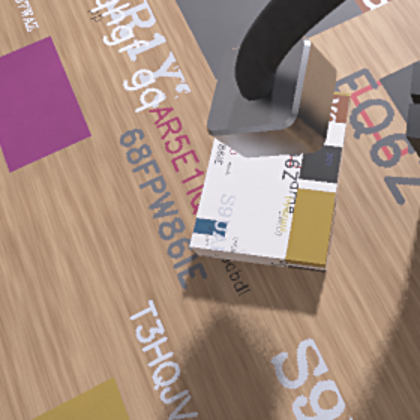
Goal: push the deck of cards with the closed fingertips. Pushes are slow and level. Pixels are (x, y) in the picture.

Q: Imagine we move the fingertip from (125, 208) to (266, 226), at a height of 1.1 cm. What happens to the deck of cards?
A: It slides, and turns counterclockwise by about 35° (seen from above).
